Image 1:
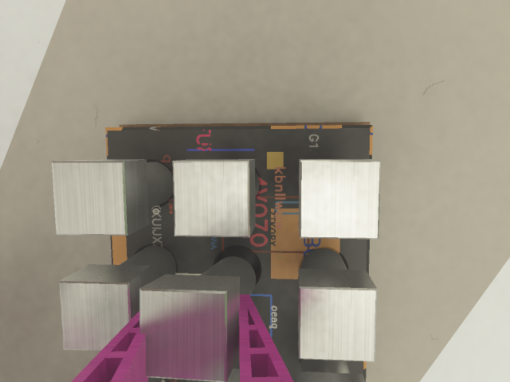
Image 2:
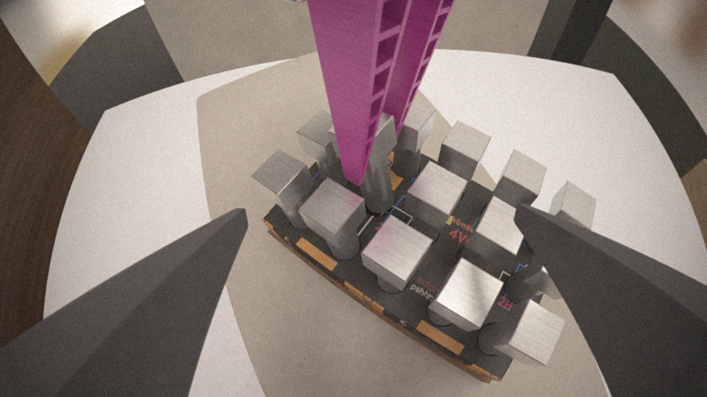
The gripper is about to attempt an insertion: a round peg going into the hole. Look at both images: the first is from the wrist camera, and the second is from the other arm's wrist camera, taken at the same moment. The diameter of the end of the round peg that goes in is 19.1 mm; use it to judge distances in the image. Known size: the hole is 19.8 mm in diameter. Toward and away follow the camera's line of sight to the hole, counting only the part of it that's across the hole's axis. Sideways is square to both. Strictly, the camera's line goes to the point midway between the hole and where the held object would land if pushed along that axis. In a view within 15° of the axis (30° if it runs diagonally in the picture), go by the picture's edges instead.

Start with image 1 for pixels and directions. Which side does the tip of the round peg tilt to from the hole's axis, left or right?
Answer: Right
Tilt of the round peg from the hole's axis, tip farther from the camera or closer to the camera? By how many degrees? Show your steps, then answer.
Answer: Tip at x=233, y=279
50 mm back along its center line: x=202, y=312
If it were straight, that would be at x=209, y=331
The difference has a component of 13.2 px closer to the camera
At about 3.14 px/mm, that's 13.2 / 3.14 = 4.2 mm
Its tail end leans asin(4.2 / 50) = 5° that way, so its tip points farther from the camera
Final answer: 5° farther
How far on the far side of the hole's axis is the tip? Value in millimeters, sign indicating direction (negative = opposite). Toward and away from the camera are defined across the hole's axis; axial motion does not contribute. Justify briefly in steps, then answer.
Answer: Image 1: tip at x=233, y=279, hole at x=237, y=269
Image 2: tip at x=379, y=200, hole at x=377, y=203
Let g be the gap along the axis, d the offset away from image 1's camera, and s the offset to the right in image 1
s ≈ 0.3 mm
In image 1 it looks 4.4 mm out along the axis: 0.31 g + 0.95 d = 4.4
In image 2 it looks 1.9 mm out along the axis: 0.49 g - 0.76 d + 0.42 s = 1.9
Solving: g = 7.2 mm, d = 2.3 mm
Final answer: 2.3
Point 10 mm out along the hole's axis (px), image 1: x=233, y=276
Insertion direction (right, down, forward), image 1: [0.09, -0.11, 0.99]
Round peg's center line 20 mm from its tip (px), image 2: x=375, y=183
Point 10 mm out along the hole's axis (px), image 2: x=377, y=195
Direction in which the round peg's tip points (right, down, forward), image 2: [0.21, 0.52, 0.83]
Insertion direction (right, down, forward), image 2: [0.09, 0.50, 0.86]
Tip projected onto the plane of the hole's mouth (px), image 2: x=379, y=205
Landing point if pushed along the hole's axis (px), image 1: x=235, y=273
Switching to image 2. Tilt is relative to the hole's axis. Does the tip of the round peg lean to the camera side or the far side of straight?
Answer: It leans to the camera side, by 2°.
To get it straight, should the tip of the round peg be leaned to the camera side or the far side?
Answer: Lean it 2° to the far side.
